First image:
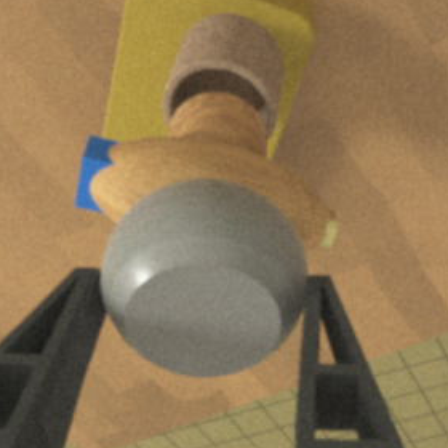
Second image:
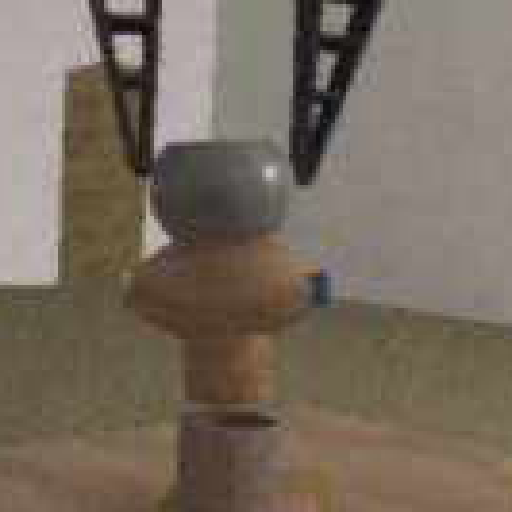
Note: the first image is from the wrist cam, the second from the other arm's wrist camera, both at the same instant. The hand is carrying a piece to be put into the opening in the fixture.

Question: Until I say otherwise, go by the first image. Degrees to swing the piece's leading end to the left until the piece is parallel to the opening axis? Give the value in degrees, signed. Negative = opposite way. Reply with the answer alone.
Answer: -4.0
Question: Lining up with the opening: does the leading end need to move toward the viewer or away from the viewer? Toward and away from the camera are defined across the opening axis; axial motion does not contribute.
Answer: toward
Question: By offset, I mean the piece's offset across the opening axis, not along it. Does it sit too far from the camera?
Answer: Yes.
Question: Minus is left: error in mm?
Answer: 1.1 mm
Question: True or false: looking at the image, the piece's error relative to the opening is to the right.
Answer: True
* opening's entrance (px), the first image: (219, 113)
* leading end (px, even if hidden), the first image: (218, 134)
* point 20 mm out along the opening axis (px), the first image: (209, 155)
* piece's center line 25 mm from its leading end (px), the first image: (214, 184)
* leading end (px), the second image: (228, 394)
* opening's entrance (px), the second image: (230, 419)
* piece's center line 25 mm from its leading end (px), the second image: (225, 311)
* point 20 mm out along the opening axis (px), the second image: (233, 352)
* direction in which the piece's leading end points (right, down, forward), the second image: [0.02, 0.94, 0.34]
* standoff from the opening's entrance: 7.0 mm
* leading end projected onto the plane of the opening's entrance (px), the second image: (227, 417)
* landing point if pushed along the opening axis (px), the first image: (222, 120)
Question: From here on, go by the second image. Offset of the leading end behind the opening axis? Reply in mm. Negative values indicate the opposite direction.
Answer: 2.0
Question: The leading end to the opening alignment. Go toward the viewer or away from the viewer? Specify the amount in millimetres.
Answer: 2.0 mm toward
